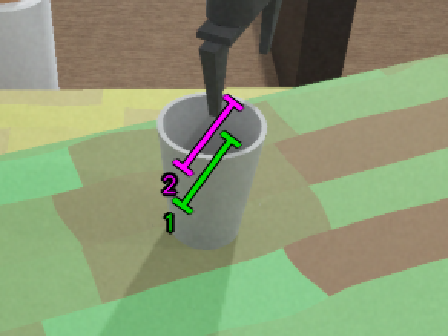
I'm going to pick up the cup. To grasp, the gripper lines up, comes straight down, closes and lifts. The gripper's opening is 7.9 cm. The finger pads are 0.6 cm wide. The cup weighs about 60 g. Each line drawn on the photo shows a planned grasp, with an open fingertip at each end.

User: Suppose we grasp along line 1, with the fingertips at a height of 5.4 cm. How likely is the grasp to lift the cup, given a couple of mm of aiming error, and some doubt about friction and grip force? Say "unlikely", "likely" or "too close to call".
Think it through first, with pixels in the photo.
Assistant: Open fingertips: (182, 205) and (230, 139)
Way in: clear.
The fingers overlap it by 3.9 cm from their tips.
Width at the pads: 7.1 cm
Once gripped, the pads press on it head-on.
Weight: about 60 g
Center of mass: (208, 179), 0.3 cm horizontally from the middle of where it's gripped
The pads can hold that.
Answer: likely
